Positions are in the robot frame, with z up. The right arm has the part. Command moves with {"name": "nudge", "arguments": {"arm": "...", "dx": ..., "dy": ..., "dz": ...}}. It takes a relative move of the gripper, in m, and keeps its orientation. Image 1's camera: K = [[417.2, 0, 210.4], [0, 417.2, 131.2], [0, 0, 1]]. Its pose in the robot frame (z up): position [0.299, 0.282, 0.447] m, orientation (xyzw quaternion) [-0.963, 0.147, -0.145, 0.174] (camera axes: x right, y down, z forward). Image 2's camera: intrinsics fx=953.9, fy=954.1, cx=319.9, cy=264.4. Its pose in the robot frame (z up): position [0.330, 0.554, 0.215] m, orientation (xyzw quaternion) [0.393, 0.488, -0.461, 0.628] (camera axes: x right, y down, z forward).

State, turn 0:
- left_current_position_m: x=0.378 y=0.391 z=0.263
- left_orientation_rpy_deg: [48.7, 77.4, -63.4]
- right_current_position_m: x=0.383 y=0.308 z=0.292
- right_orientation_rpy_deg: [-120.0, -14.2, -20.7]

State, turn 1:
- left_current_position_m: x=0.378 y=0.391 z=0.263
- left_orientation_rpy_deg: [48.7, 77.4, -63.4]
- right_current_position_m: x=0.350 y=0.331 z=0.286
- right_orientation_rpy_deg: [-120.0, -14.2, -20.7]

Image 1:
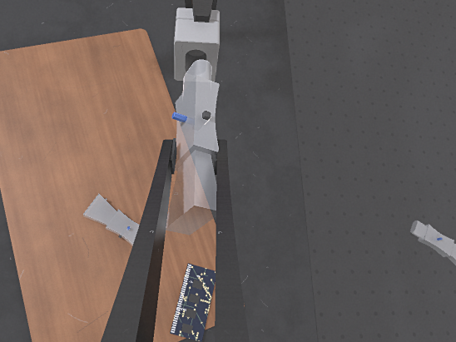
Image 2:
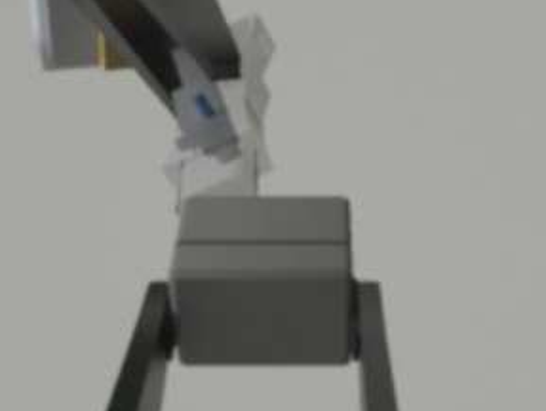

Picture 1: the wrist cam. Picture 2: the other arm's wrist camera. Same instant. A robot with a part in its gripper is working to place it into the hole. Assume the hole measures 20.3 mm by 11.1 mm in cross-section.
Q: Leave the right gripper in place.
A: {"name": "nudge", "arguments": {"arm": "right", "dx": 0.000, "dy": 0.000, "dz": 0.000}}
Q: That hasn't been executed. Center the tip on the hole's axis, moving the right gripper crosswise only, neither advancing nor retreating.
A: {"name": "nudge", "arguments": {"arm": "right", "dx": 0.000, "dy": -0.002, "dz": -0.011}}
